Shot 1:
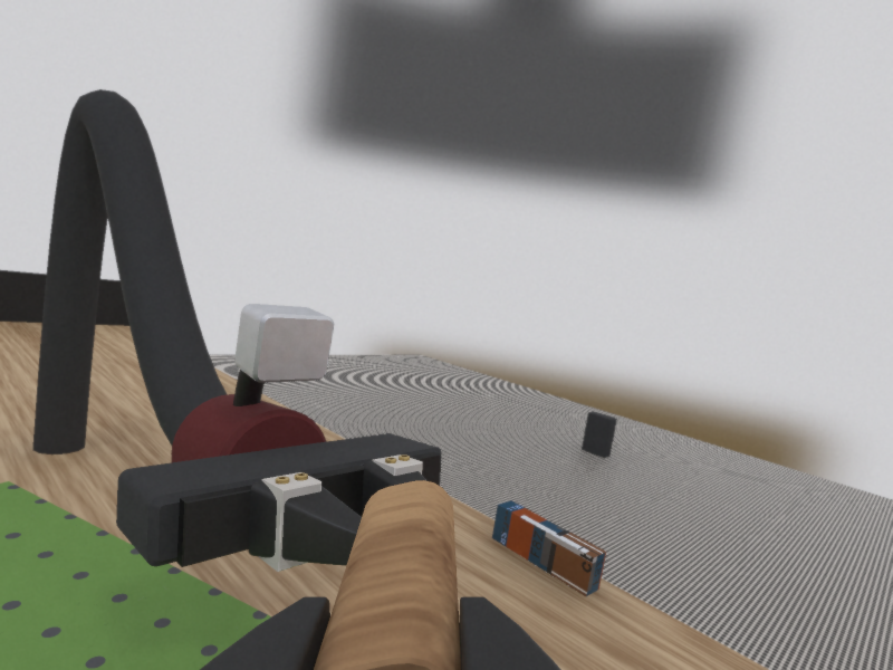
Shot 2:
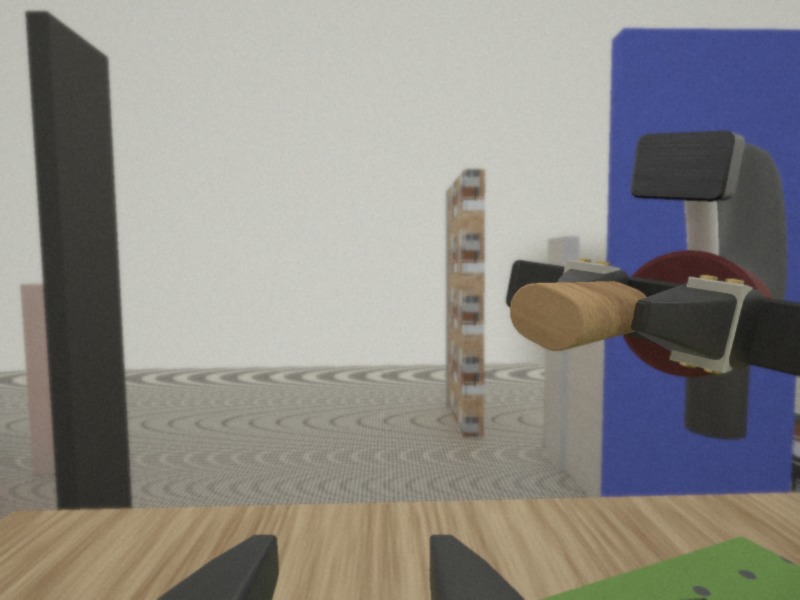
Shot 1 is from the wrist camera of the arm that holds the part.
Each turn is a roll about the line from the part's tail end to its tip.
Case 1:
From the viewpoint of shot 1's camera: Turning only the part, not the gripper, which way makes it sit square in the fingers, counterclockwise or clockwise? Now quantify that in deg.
Clockwise, 13°

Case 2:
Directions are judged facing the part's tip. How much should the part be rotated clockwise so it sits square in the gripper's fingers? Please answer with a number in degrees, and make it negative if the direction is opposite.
-13
